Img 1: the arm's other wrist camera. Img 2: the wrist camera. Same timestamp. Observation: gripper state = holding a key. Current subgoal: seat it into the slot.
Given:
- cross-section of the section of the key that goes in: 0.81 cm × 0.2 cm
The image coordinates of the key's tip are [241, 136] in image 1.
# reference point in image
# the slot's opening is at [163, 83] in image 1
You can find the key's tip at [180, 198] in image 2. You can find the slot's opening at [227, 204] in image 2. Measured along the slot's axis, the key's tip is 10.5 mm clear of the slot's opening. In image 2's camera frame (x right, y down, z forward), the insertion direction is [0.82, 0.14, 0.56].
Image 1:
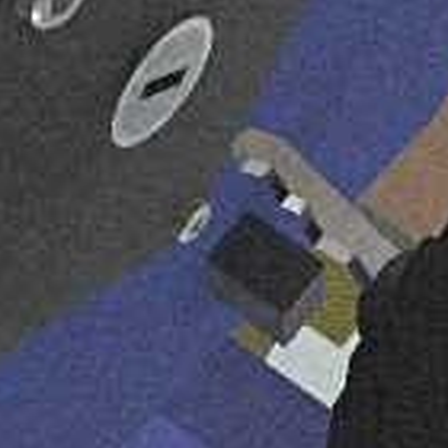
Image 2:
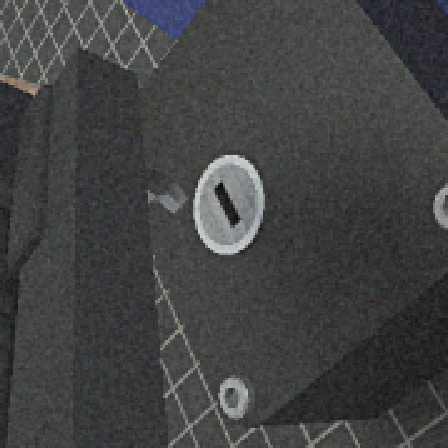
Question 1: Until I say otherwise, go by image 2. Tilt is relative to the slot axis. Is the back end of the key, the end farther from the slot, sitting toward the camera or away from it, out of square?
Toward the camera

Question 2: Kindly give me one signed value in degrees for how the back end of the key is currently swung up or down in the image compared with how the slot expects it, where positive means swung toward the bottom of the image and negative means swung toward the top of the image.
-7°

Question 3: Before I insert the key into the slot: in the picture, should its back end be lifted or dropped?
Dropped
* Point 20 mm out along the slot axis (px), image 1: [309, 185]
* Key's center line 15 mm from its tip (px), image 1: [338, 230]
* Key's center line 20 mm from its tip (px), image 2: [95, 171]
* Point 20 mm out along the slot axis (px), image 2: [136, 193]
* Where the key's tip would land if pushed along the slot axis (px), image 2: [226, 204]
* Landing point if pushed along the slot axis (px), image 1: [164, 82]
